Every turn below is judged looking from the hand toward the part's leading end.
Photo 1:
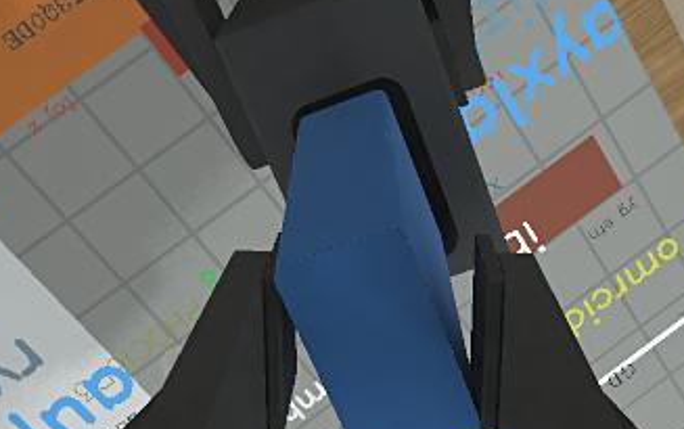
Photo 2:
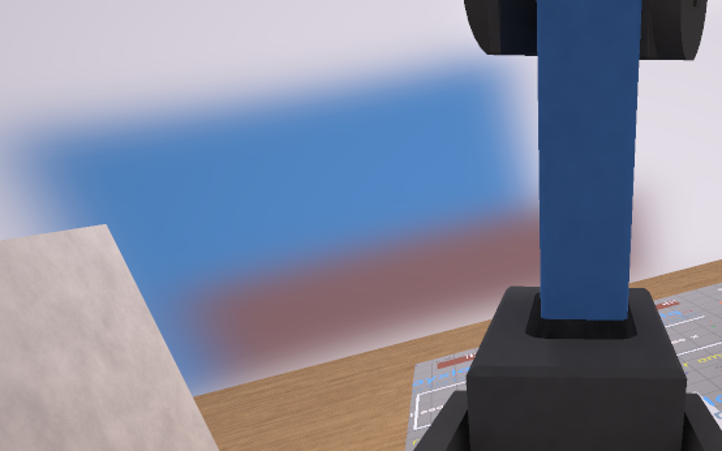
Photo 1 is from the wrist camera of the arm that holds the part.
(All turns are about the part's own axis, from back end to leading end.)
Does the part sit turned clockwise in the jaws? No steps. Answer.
no
